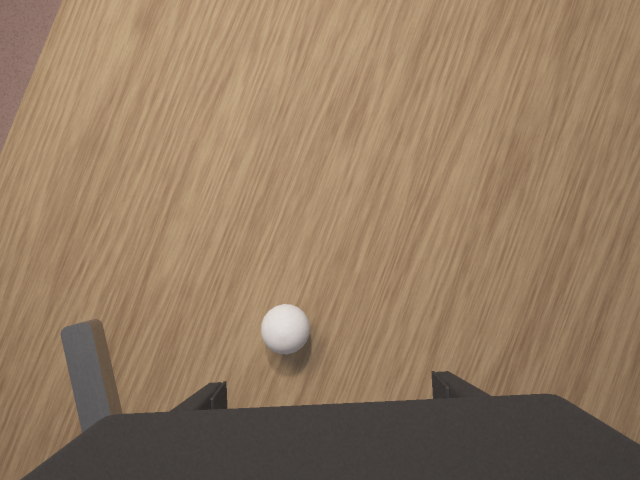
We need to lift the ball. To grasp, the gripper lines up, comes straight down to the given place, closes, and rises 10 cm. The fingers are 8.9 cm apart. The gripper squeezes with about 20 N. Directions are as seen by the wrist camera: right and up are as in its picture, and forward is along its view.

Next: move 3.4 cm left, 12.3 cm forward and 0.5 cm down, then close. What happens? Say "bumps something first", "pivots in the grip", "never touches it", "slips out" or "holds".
holds

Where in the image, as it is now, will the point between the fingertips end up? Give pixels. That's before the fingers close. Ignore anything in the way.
[282, 330]
